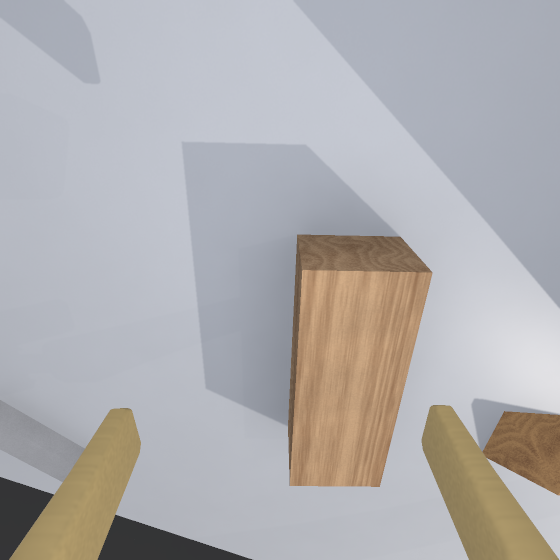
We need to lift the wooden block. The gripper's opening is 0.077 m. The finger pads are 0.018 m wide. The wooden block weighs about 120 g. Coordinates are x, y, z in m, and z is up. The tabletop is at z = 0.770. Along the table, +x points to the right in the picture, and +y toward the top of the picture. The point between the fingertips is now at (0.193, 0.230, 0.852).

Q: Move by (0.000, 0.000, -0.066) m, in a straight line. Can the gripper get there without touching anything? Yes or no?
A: No

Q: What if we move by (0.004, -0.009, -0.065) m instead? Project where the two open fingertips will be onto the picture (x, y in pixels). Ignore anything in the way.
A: (202, 320) and (375, 318)
